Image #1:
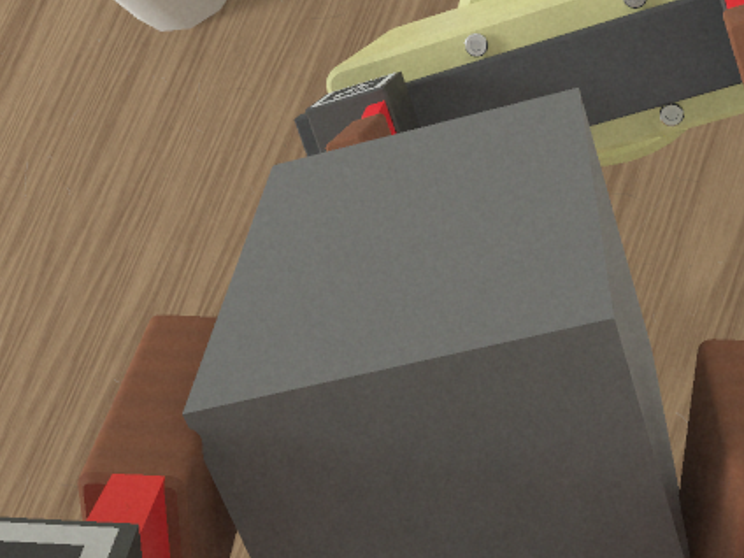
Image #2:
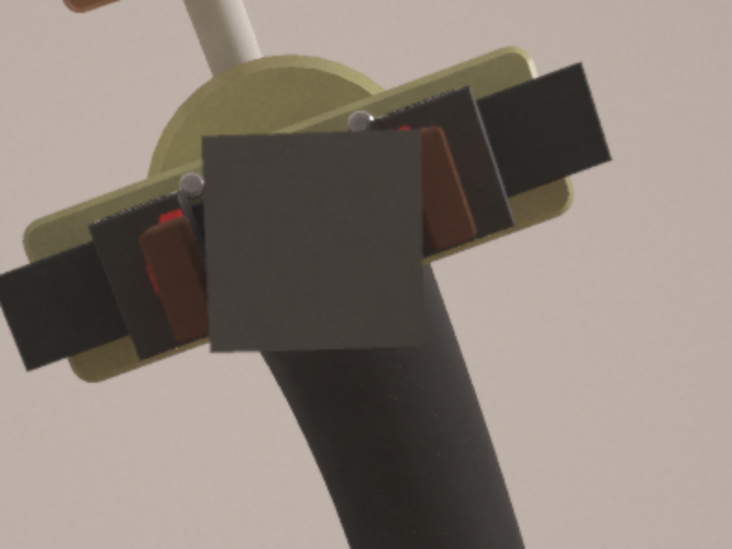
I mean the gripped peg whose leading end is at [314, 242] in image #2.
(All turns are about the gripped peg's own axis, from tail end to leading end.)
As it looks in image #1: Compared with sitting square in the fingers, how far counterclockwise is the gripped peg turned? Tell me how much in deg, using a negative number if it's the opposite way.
18
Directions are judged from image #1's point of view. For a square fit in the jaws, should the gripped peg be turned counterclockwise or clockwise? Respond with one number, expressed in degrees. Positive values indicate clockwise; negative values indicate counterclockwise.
18
